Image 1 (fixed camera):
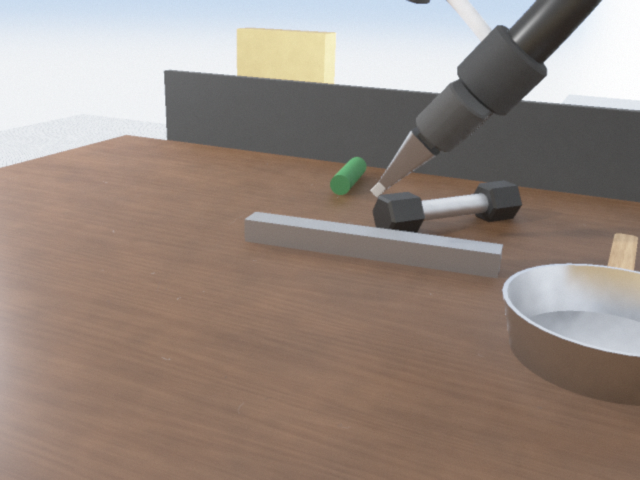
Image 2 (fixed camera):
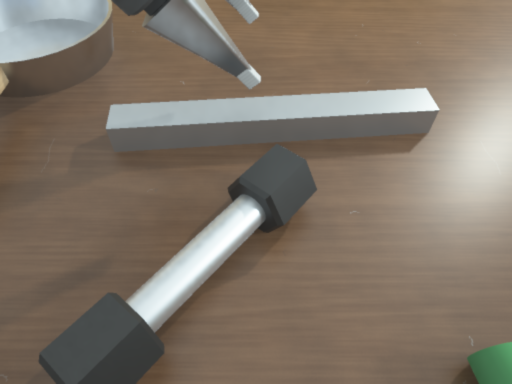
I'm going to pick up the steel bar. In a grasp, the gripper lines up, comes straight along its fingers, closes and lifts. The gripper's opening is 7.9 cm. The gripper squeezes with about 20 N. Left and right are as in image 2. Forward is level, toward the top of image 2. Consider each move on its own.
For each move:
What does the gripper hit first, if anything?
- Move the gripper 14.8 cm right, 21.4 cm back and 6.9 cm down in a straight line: The rod
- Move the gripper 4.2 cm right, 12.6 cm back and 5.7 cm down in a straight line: The dumbbell
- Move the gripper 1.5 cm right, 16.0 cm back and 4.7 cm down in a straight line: The dumbbell
